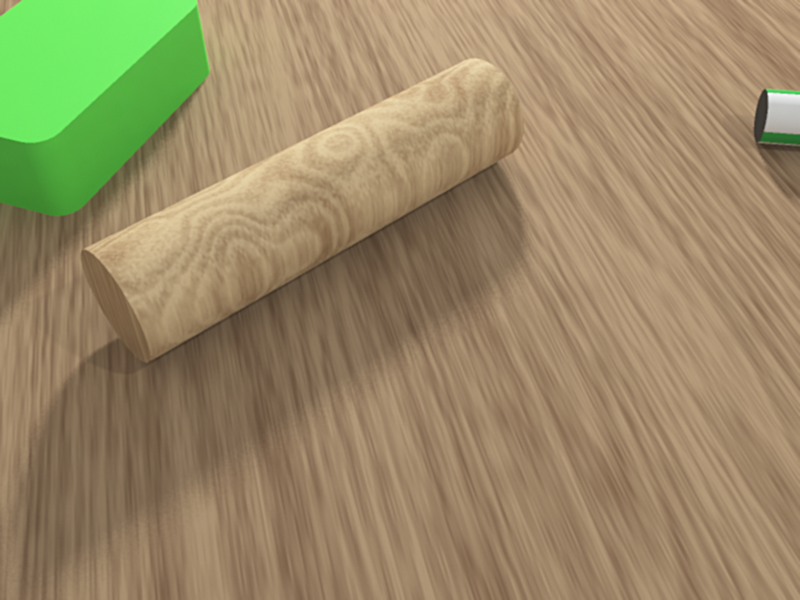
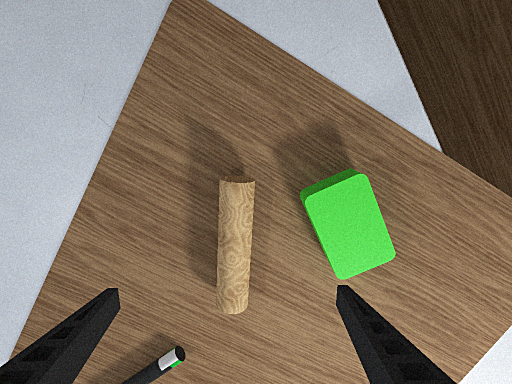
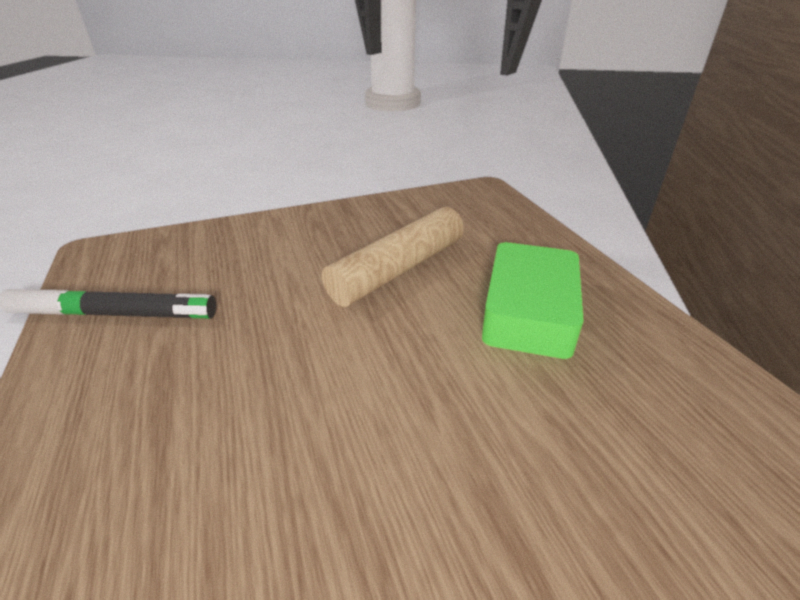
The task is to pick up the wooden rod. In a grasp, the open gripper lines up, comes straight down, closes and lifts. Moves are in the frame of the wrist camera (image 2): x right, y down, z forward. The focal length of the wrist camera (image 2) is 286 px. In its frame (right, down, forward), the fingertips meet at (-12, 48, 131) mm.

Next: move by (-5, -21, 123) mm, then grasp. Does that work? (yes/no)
yes

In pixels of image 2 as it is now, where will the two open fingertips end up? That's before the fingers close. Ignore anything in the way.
(180, 223) and (292, 222)

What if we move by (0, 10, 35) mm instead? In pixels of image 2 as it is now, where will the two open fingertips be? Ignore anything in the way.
(148, 293) and (319, 291)

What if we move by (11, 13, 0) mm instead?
(143, 327) and (360, 324)

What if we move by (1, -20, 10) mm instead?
(131, 248) and (332, 246)

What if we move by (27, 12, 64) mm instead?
(204, 281) and (349, 279)
